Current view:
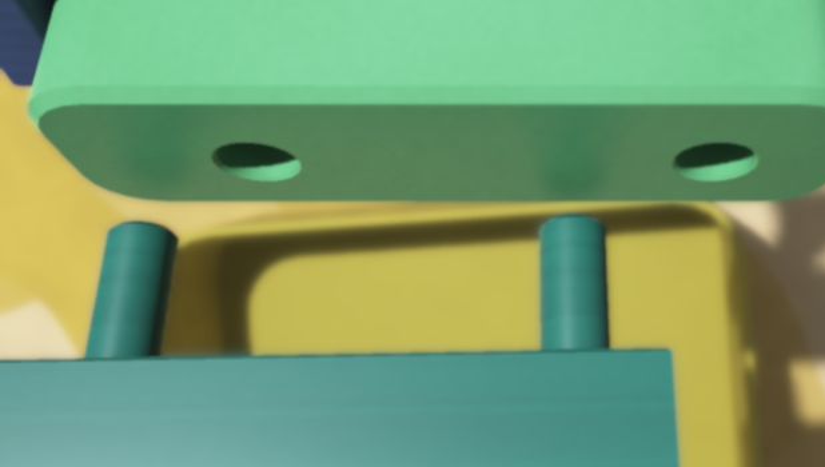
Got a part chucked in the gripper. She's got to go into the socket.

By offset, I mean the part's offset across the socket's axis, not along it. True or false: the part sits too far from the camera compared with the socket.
True
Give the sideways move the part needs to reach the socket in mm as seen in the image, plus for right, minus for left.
+10.3 mm
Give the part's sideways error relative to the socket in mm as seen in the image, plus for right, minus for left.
-10.3 mm
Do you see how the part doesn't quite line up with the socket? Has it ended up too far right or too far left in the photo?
It's ended up too far left.
